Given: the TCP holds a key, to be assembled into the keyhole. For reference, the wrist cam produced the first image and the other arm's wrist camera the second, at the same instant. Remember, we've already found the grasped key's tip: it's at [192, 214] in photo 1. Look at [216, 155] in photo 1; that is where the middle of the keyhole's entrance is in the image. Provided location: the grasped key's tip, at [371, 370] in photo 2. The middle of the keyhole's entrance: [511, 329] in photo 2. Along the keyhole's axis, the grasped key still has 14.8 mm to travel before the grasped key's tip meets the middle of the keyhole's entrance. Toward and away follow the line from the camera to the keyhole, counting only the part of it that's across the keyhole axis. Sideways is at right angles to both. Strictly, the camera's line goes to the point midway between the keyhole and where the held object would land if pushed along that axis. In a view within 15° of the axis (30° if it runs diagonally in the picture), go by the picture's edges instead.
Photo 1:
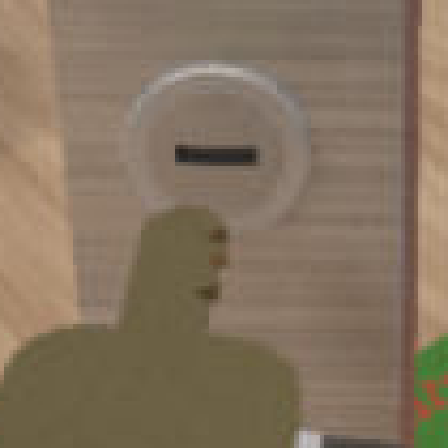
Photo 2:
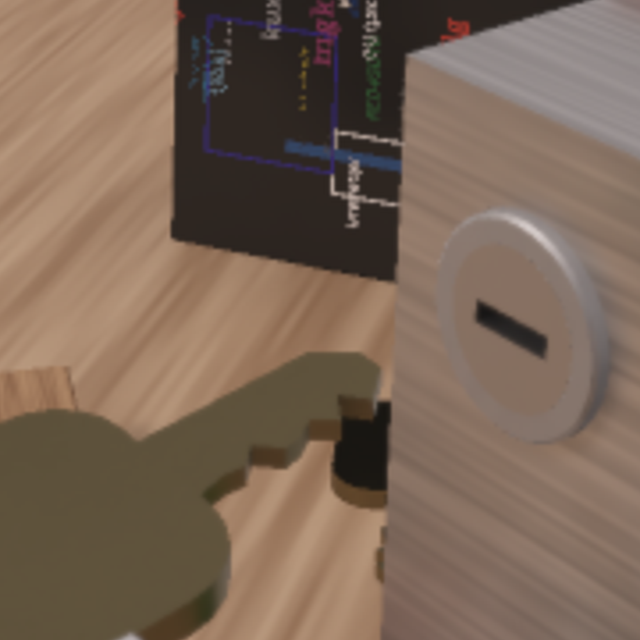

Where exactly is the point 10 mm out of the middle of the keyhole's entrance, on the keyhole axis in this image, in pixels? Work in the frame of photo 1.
[204, 201]
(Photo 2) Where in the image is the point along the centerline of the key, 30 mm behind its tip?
[38, 552]
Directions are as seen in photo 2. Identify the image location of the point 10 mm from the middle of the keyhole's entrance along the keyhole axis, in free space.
[420, 367]
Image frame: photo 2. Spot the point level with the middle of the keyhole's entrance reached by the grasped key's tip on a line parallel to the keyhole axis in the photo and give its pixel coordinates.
[507, 312]
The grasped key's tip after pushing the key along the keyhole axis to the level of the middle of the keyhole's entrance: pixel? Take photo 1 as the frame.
[211, 144]
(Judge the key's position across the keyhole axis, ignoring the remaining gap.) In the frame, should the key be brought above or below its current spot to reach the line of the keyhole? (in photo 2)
Below
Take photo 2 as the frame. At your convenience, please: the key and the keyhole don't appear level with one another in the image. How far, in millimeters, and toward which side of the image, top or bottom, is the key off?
Toward the top, 1.3 mm
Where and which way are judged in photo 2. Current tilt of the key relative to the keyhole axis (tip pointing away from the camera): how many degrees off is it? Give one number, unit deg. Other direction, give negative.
-4
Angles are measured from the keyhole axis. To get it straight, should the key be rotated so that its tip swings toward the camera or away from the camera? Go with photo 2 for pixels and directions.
Away from the camera
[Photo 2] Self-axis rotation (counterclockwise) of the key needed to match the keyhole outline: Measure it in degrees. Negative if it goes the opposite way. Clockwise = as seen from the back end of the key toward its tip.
5
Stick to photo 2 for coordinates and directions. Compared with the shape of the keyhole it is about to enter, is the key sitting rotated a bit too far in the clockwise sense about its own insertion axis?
Yes
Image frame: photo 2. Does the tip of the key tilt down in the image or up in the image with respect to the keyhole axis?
Up
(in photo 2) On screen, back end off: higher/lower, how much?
Lower, 5°
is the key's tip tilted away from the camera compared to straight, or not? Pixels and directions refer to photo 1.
no
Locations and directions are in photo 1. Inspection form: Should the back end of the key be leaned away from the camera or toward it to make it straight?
The back end should be leaned 6° toward the camera.
